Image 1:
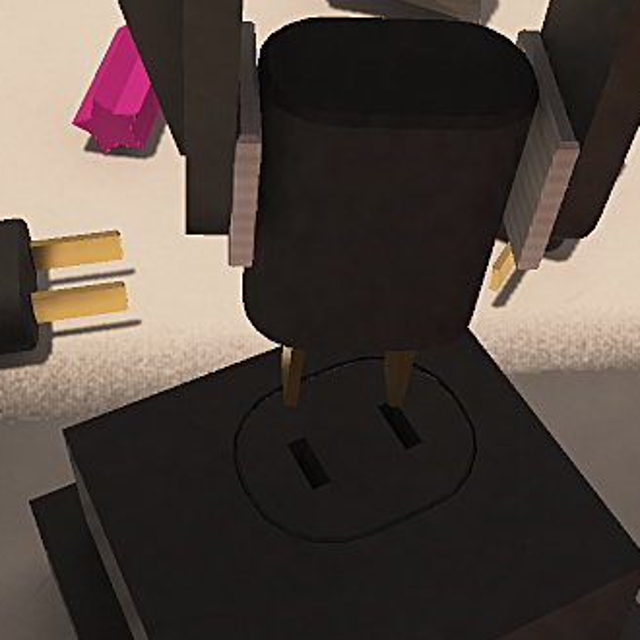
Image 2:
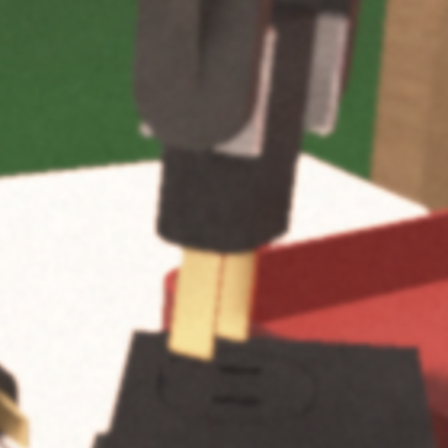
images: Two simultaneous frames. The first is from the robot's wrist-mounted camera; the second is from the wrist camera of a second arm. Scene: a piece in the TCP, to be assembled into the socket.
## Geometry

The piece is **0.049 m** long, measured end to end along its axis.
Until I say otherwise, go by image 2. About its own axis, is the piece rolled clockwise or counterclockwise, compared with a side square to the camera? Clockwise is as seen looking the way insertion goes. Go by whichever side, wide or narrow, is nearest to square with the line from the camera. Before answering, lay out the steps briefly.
Across its lower end, its midline runs from (190, 340) to (228, 349)
Square to the camera, that would run from (188, 343) to (230, 347)
So it's rolled about 23° clockwise
Answer: Clockwise
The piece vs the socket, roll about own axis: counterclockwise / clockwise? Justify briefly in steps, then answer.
Across its lower end, its midline runs from (190, 340) to (228, 349)
Matched to the socket, that would run from (188, 342) to (230, 347)
So it's rolled about 22° clockwise
Answer: Clockwise
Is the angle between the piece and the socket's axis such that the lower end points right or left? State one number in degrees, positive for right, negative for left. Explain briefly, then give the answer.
Lower end at (209, 345)
20 mm back along its center line: (225, 213)
If it were straight, that would be at (216, 215)
The difference has a component of 7.9 px right
At about 6.86 px/mm, that's 7.9 / 6.86 = 1.2 mm
Its back end leans asin(1.2 / 20) = 3° that way, so its lower end points left
Answer: -3
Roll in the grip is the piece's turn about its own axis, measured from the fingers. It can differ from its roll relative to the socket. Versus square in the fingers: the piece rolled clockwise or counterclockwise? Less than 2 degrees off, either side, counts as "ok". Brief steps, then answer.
Across its lower end, its midline runs from (190, 340) to (228, 349)
Square in the fingers, that would run from (190, 340) to (228, 349)
So it's rolled about 0°
Answer: ok
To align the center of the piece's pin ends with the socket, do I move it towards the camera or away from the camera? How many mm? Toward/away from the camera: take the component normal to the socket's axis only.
0.3 mm towards
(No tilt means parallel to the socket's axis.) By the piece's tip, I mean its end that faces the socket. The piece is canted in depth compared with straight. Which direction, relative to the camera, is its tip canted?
Toward the camera
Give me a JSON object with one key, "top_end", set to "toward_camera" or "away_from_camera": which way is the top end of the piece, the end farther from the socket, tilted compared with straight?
{"top_end": "away_from_camera"}
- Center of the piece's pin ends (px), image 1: (340, 386)
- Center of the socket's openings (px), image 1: (354, 443)
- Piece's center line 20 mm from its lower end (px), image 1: (360, 278)
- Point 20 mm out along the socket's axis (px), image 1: (359, 339)
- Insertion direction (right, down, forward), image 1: [0.01, 0.70, 0.71]
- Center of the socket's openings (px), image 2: (237, 385)
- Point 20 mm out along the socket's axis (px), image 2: (245, 257)
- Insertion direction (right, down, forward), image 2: [-0.05, 0.88, 0.47]
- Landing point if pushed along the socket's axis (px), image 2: (207, 382)
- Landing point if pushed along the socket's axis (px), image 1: (339, 415)
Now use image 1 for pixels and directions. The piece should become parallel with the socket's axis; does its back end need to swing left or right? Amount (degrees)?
5 degrees left
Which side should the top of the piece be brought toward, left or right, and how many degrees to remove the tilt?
Left, 5°
